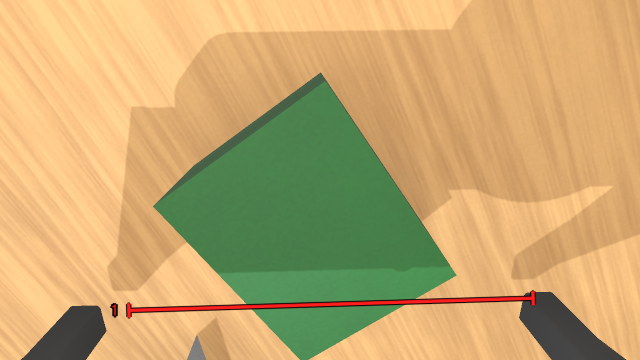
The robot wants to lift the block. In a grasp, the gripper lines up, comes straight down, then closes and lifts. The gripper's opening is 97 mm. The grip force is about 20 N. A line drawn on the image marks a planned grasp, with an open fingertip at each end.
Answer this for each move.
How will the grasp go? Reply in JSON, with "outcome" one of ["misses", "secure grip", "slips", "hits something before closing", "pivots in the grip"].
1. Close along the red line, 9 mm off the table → {"outcome": "slips"}
